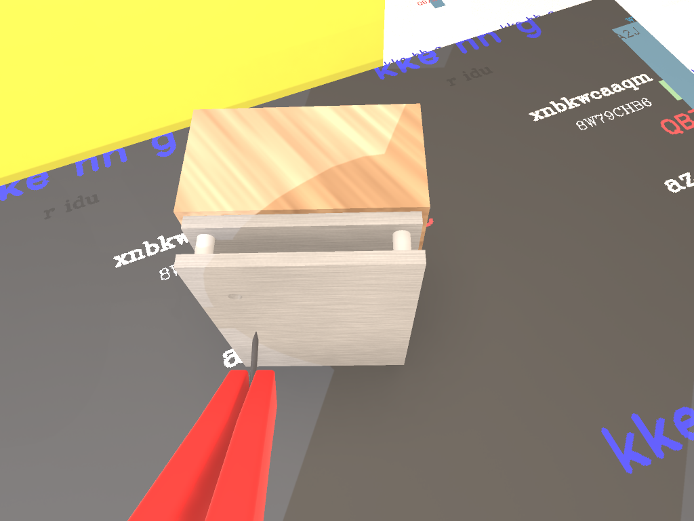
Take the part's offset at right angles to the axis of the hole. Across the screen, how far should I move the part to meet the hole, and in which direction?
7.1 mm to the left

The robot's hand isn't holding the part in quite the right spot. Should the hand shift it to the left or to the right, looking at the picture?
It should shift it to the left.

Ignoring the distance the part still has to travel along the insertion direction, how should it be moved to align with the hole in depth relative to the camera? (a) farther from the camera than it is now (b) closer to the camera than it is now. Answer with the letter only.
b

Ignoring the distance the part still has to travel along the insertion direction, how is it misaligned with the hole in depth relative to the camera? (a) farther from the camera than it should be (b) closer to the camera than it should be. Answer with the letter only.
a
